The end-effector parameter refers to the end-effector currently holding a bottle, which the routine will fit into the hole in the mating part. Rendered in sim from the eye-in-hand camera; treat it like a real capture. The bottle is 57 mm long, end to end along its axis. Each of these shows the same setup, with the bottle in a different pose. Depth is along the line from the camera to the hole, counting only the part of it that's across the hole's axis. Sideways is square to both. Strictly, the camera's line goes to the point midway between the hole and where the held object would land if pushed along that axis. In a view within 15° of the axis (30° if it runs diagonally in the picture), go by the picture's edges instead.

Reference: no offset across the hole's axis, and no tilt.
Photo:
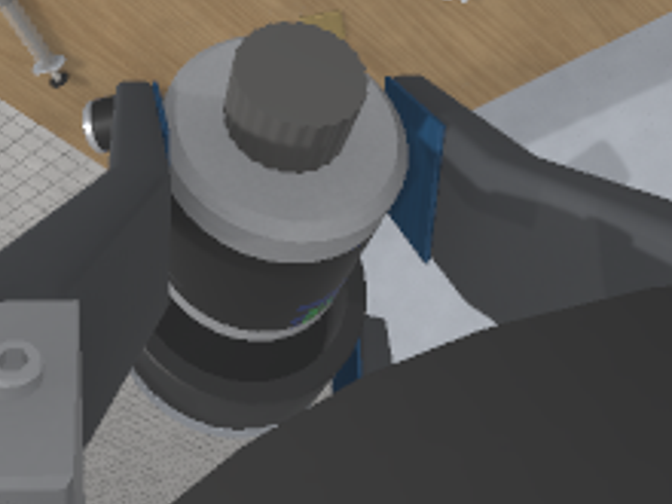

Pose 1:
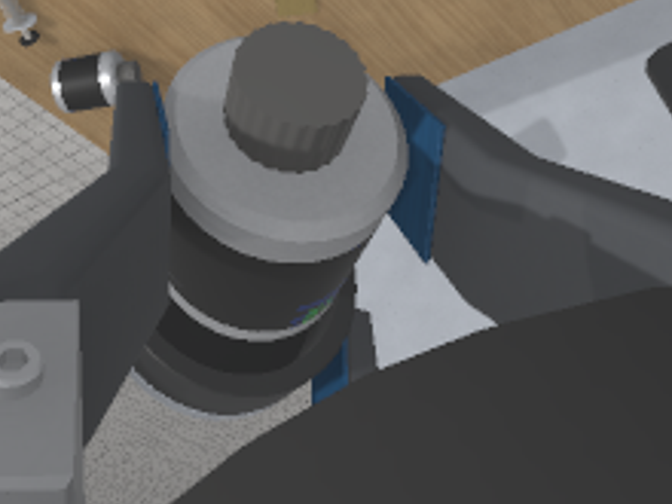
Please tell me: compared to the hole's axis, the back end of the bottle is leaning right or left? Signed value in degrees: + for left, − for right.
+5
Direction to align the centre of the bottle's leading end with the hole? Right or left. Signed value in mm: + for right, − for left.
-0.1
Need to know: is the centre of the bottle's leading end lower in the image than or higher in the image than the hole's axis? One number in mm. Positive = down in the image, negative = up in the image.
+1.0

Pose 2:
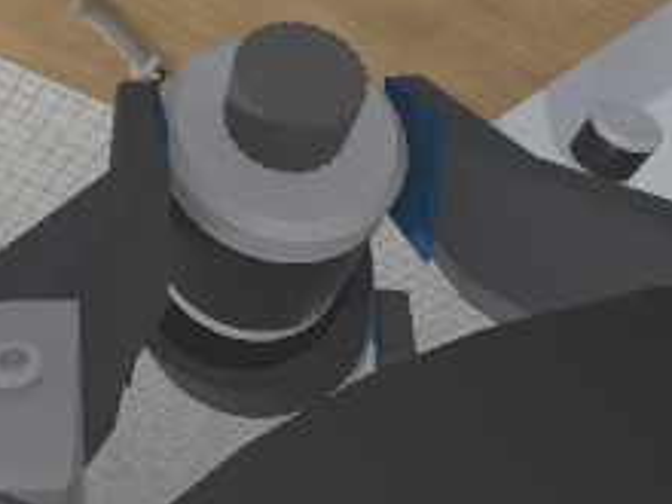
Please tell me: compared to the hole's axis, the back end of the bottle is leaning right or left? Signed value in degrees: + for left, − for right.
-15
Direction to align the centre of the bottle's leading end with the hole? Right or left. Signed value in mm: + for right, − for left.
-1.8
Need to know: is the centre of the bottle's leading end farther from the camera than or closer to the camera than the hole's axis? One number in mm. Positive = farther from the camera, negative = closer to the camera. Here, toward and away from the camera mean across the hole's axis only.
-1.4
